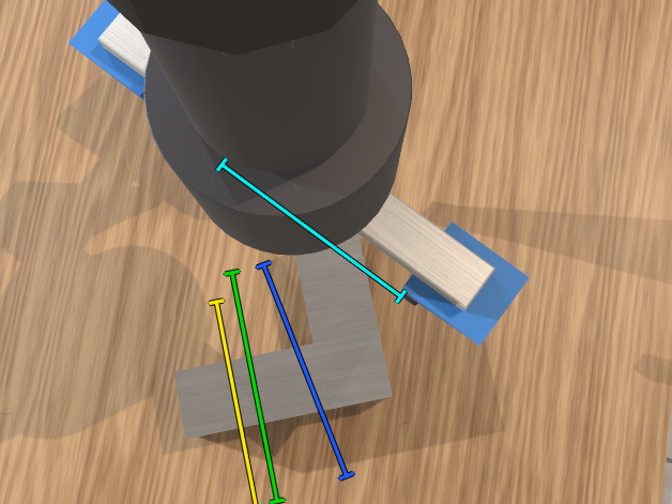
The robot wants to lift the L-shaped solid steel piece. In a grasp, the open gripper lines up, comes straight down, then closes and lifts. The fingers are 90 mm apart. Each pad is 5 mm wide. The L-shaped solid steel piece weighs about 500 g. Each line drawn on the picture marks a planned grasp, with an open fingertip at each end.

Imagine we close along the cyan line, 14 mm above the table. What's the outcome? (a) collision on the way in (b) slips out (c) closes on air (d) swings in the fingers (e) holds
b
